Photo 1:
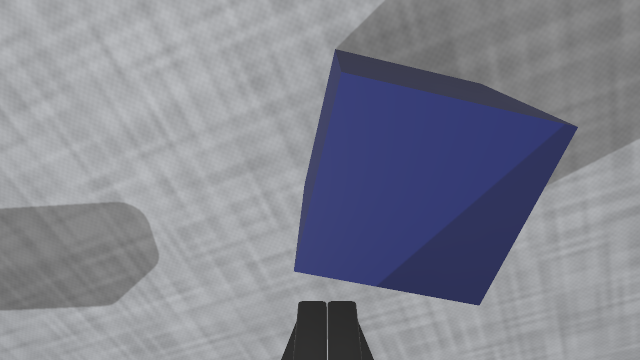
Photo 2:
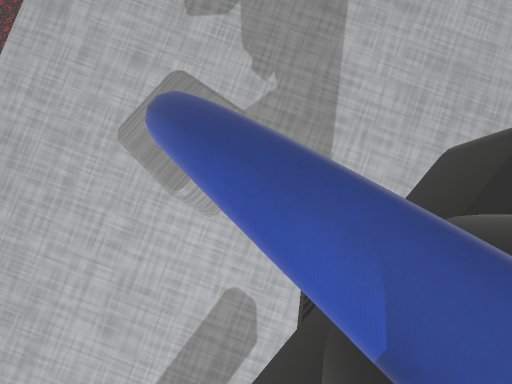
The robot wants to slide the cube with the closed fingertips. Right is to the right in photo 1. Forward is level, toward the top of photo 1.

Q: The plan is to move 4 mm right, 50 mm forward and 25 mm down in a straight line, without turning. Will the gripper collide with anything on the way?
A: Yes.
